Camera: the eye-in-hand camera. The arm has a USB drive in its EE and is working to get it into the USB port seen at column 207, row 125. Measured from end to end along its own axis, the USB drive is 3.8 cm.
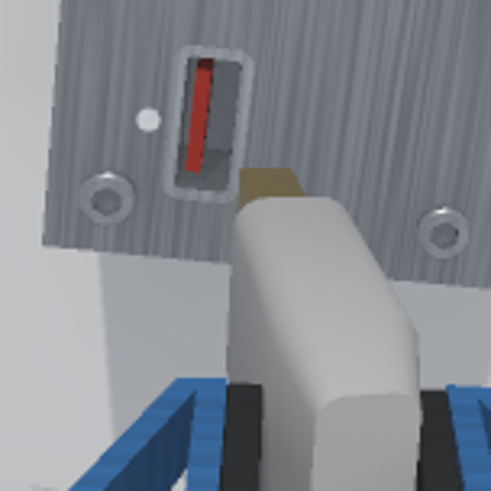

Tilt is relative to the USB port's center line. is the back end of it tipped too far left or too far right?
right
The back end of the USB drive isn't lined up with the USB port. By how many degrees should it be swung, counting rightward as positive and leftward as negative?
-10°
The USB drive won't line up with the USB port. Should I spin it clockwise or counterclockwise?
Spin it 4° clockwise.
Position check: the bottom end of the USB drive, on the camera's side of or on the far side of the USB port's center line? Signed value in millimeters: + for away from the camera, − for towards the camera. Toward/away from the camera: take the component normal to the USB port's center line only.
7
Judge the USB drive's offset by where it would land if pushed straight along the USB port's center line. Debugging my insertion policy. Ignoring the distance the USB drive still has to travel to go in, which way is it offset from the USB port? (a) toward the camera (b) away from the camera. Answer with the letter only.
b
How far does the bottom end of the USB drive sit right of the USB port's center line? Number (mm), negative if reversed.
6
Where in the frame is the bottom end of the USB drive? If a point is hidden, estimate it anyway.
[262, 233]
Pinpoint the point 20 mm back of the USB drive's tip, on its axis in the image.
[306, 339]
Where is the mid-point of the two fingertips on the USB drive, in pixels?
[335, 416]
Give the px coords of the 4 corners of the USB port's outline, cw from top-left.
[187, 55], [242, 62], [227, 192], [173, 187]
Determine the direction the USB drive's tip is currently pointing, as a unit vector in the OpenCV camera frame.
[-0.26, -0.29, 0.92]
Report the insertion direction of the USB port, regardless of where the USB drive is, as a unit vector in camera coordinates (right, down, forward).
[-0.10, -0.28, 0.95]
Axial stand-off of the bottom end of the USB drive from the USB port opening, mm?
8 mm
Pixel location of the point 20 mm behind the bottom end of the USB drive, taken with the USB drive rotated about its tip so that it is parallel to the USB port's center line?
[258, 338]
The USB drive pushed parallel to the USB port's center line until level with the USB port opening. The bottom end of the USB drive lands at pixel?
[263, 201]
